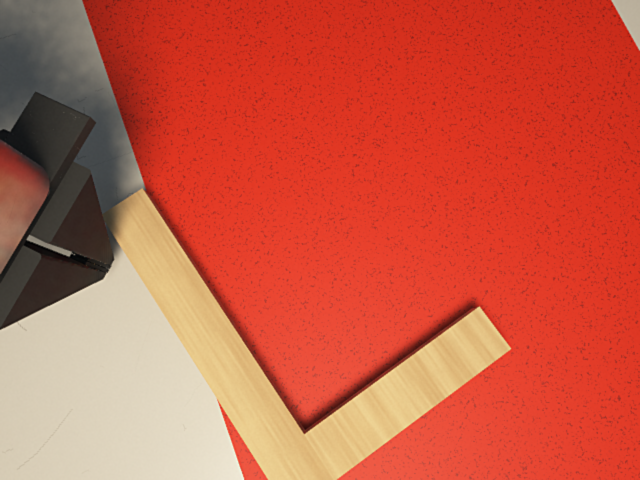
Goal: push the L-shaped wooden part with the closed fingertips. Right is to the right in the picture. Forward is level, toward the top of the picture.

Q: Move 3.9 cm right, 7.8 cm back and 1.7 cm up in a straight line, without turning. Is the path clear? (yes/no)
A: yes
